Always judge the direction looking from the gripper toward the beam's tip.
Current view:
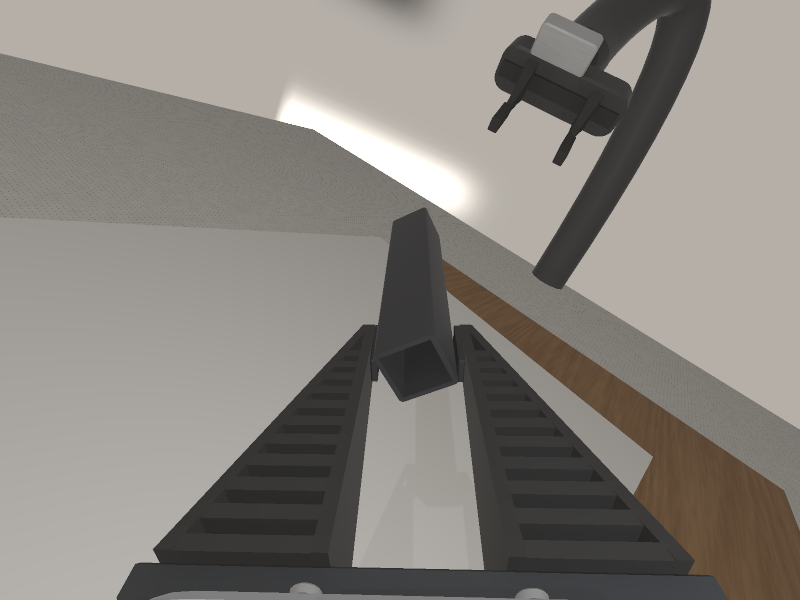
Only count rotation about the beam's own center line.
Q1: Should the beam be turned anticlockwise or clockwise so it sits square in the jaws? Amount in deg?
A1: clockwise, 25 deg
